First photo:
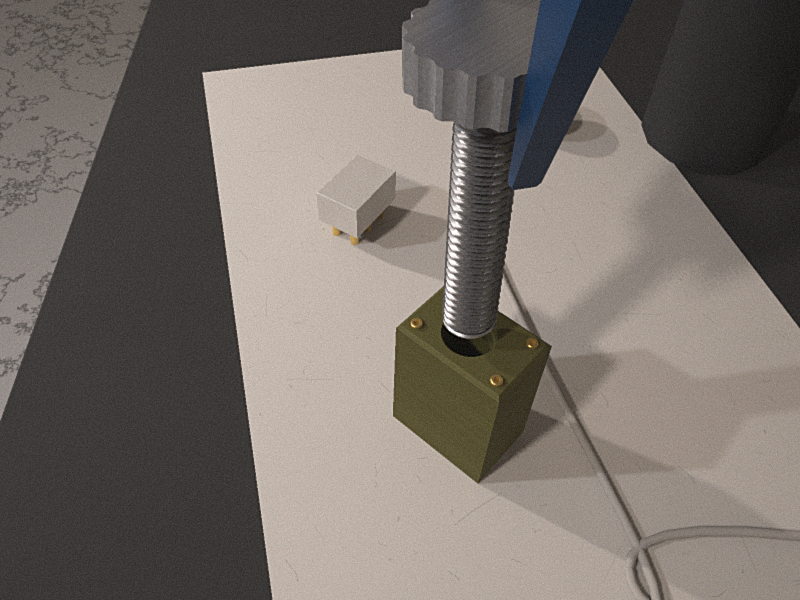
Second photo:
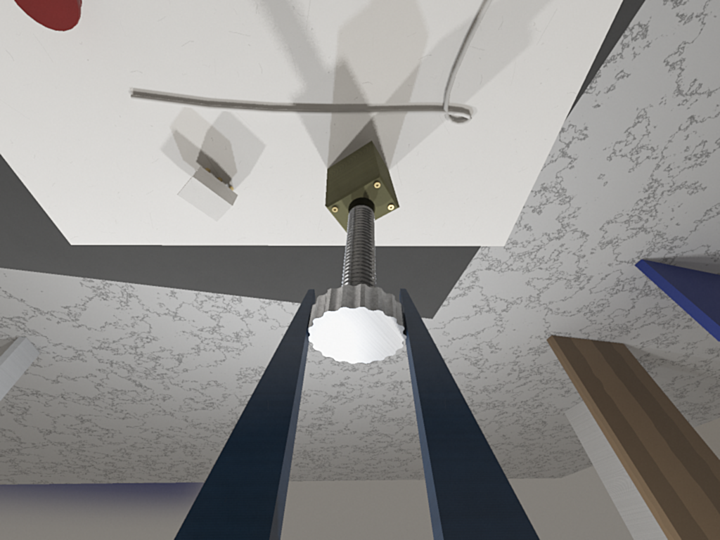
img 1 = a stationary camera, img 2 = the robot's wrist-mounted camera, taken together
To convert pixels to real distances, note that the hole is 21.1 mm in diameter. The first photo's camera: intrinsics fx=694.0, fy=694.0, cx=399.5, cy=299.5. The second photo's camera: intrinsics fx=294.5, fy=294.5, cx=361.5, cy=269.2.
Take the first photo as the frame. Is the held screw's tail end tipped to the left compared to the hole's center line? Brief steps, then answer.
Leading end at (469,319)
50 mm back along its center line: (479,211)
If it were straight, that would be at (485,220)
The difference has a component of 7.7 px to the left
At about 3.26 px/mm, that's 7.7 / 3.26 = 2.4 mm
Its tail end leans asin(2.4 / 50) = 3° that way, so its leading end points to the right
Answer: yes

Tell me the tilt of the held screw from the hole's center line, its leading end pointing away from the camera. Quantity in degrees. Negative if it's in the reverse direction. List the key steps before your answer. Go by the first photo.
If it were straight, the held screw would be seen about 38° from end-on
It's seen about 42° from end-on
Its tail end leans 42 - 38 = 4° further from the camera, so its leading end points nearer to the camera
Answer: -4
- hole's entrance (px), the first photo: (469,333)
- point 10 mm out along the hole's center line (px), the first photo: (471,317)
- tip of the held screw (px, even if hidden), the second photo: (361,215)
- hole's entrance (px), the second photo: (361,209)
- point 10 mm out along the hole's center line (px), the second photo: (362,216)
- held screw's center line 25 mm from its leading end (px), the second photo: (360,235)
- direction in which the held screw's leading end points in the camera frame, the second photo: [0.02, -0.69, 0.73]
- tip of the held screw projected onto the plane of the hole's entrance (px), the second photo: (361,210)
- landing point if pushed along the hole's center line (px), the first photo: (466,332)

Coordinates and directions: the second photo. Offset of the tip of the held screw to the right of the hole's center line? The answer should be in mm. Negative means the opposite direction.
-0.7
